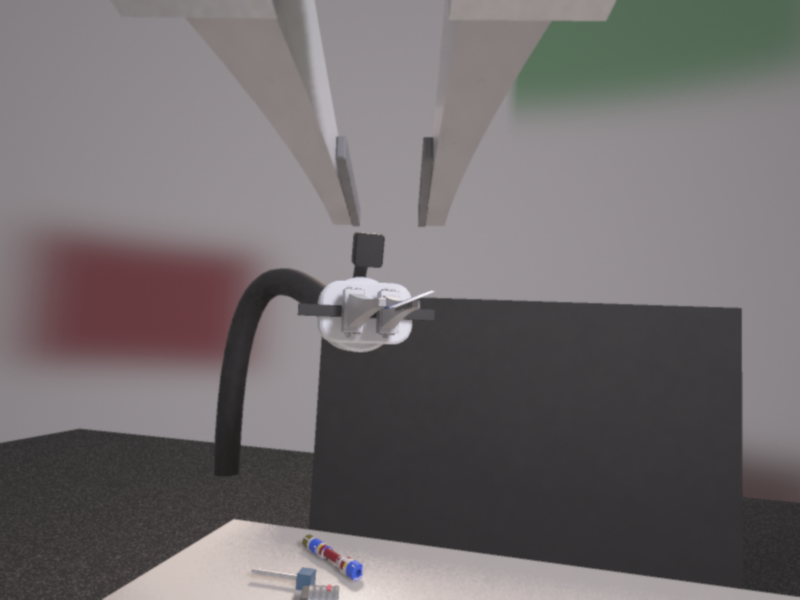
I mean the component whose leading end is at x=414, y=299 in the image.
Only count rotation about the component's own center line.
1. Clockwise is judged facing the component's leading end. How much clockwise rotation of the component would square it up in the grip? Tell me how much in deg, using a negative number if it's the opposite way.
23.3
